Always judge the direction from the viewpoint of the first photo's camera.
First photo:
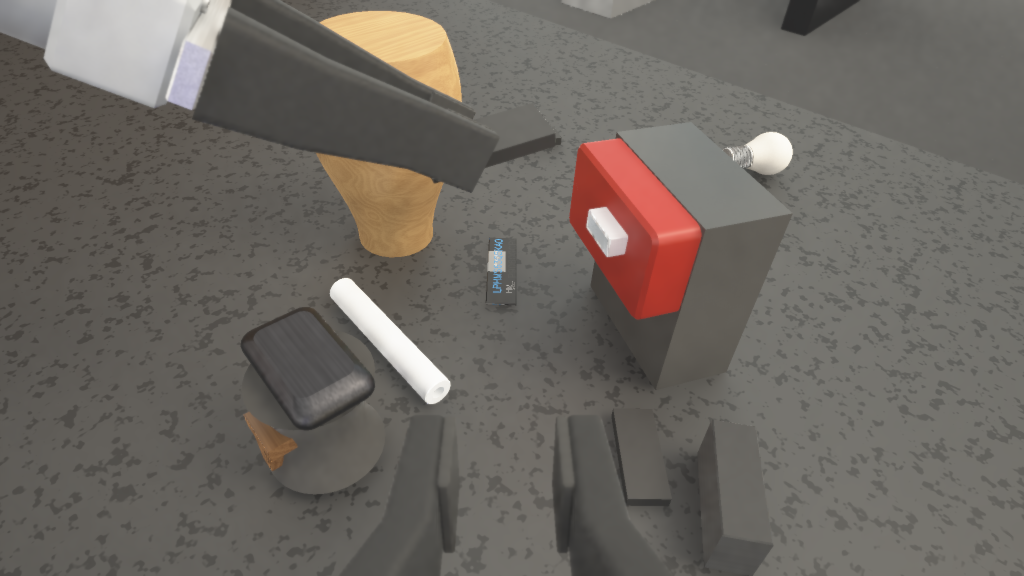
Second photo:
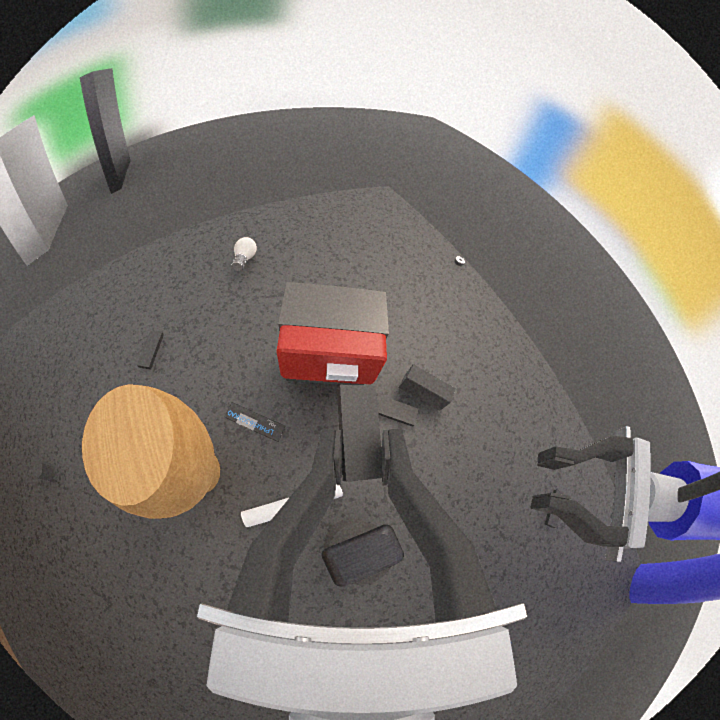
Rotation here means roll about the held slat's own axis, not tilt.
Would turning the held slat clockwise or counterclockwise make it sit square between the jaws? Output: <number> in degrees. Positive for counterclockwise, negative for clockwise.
19.9
